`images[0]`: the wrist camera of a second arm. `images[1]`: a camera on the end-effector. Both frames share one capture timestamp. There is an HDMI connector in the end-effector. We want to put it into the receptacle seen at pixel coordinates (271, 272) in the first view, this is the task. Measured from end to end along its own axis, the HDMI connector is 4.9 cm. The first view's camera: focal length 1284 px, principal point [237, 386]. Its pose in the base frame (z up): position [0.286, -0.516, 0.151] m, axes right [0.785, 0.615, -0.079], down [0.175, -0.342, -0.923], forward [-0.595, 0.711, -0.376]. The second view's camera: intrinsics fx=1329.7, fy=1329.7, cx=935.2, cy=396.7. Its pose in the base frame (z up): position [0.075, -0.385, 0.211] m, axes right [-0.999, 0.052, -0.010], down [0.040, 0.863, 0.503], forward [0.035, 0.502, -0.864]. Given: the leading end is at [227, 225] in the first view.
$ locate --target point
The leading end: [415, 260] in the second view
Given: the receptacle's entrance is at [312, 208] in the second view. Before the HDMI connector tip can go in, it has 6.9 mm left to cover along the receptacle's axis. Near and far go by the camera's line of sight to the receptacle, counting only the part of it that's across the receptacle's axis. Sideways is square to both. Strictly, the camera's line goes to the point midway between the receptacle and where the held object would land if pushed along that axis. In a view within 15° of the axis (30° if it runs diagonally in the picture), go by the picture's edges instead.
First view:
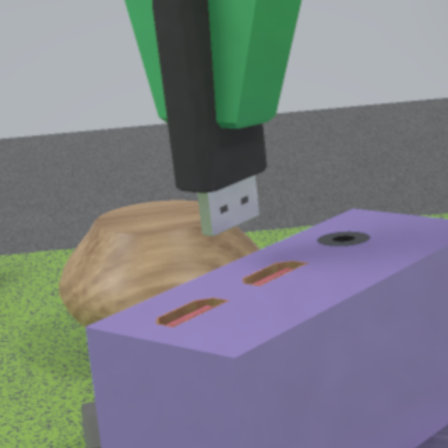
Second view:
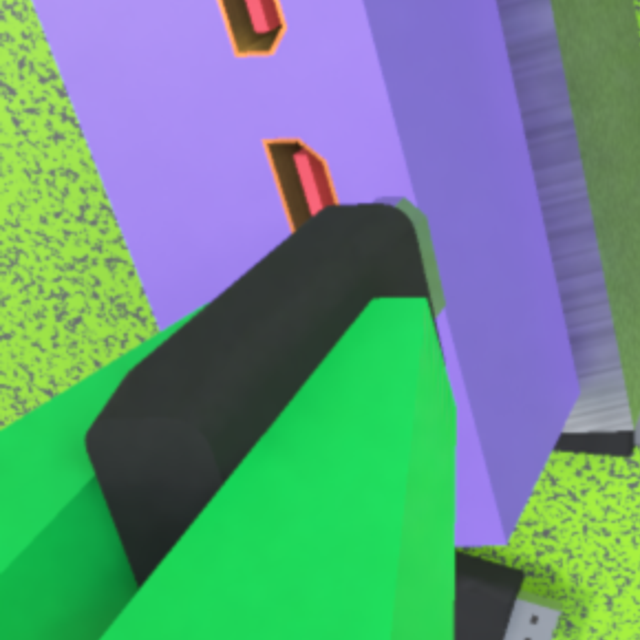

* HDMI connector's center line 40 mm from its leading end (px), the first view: [202, 11]
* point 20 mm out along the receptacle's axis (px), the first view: [264, 166]
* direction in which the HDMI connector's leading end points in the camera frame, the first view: [0.11, 0.91, 0.40]
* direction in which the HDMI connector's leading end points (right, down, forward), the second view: [0.00, -0.47, 0.88]
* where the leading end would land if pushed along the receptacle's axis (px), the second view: [437, 234]
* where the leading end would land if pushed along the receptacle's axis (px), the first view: [230, 259]
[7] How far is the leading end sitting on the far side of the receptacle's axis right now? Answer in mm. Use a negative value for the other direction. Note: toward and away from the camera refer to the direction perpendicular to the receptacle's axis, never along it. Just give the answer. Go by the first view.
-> 10.7
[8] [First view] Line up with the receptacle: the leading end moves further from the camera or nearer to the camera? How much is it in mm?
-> nearer, 10.7 mm
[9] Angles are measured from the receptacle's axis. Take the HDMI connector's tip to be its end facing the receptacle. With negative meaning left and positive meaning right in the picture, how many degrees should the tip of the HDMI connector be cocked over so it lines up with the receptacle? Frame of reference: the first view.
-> -2°
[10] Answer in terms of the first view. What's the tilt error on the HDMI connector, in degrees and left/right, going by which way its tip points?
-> 2° right
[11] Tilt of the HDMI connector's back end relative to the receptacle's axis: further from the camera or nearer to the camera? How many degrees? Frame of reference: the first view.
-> nearer, 1°
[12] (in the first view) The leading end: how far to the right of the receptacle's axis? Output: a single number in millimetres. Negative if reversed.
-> -7.6
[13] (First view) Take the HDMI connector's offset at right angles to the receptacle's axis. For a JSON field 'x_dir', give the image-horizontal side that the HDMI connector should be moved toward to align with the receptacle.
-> right
